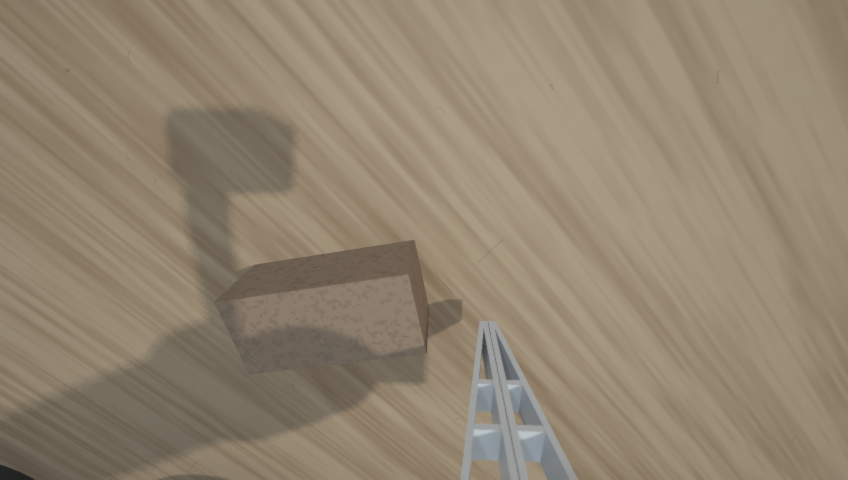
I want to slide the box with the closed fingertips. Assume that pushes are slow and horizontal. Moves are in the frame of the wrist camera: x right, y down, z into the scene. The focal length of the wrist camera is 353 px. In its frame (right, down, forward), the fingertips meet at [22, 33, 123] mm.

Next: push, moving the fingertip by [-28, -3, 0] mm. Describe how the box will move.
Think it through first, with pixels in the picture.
The push goes from [486, 332] to [406, 323].
In the picture, it goes mostly left.
The center of mass is at [333, 305]. Projected to the push's height, it's at [328, 316].
The push's line passes through the center of mass.
Pushing left, through the center of mass, slides it with almost no turn.
Answer: It slides along with almost no turn.

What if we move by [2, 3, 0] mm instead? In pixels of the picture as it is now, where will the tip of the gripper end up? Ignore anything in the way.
[491, 340]

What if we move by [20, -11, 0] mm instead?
[544, 301]
